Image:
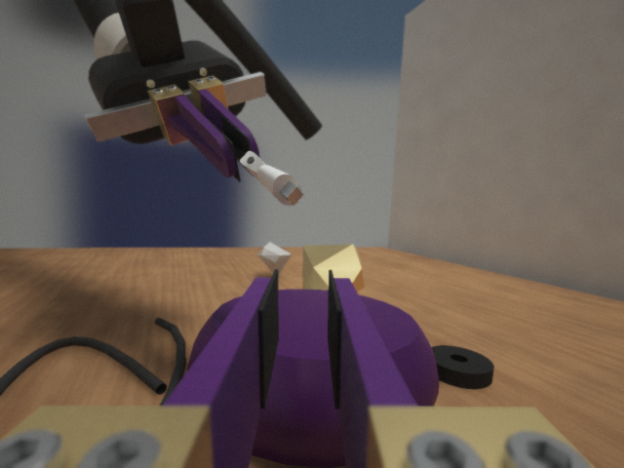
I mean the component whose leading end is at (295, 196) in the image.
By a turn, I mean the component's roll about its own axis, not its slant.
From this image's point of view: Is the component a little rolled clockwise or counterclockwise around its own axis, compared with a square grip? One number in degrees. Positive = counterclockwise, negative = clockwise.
29
